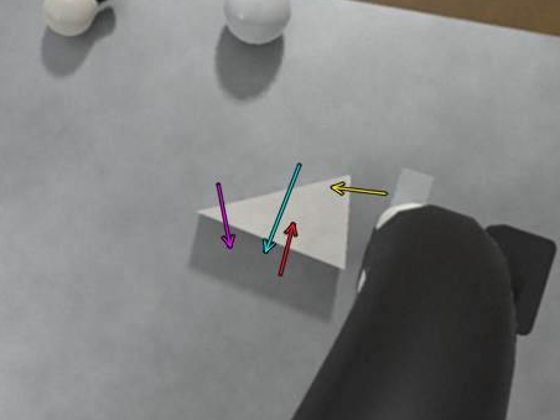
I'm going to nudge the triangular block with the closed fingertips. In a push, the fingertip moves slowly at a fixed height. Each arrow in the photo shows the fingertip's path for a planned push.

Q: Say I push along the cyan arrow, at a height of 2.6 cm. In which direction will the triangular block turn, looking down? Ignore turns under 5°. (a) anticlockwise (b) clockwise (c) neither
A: a
